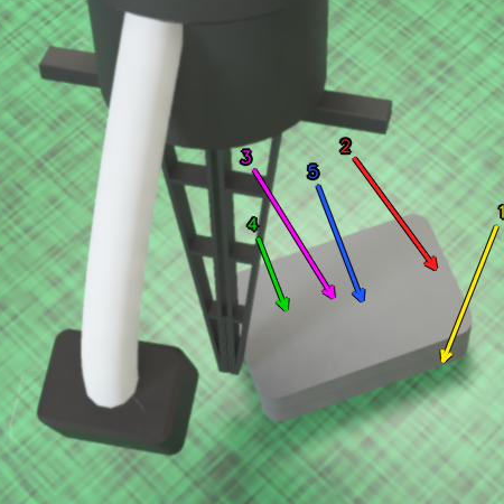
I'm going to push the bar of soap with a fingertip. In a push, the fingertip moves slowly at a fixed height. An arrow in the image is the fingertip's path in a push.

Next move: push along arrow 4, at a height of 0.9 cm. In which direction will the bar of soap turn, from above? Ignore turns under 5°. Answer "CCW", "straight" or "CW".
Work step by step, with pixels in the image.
The push goes from [258, 238] to [285, 309].
In the image, it goes mostly down.
The center of mass is at [347, 316].
The push's line passes left of the center of mass.
Pushing down, left of the center of mass, turns it counterclockwise.
Answer: CCW
